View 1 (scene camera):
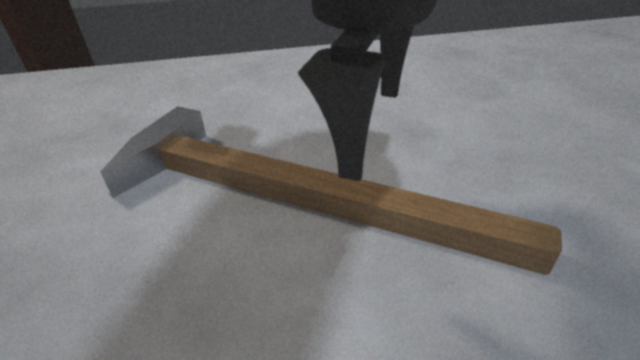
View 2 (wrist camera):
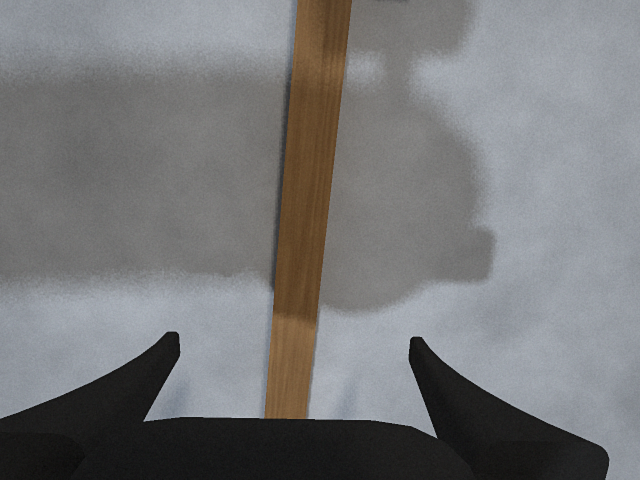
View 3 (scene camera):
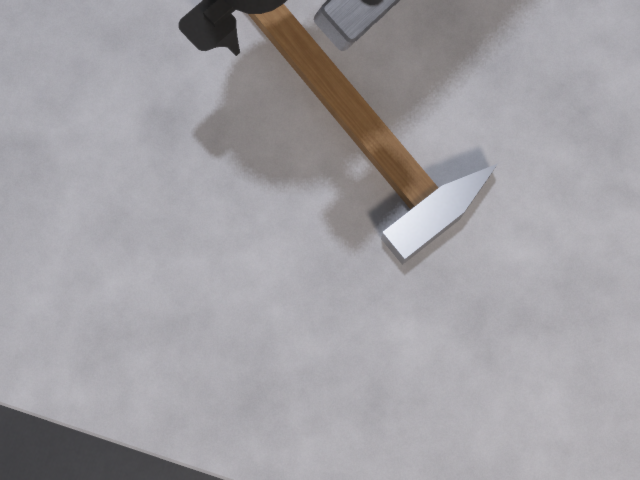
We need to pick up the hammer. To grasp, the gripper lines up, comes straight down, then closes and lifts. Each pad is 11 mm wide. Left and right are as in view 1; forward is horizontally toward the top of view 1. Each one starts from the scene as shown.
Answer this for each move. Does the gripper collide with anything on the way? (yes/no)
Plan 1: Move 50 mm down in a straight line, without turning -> no
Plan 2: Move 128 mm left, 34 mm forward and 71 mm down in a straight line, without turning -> yes
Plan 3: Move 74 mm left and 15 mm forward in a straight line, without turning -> no
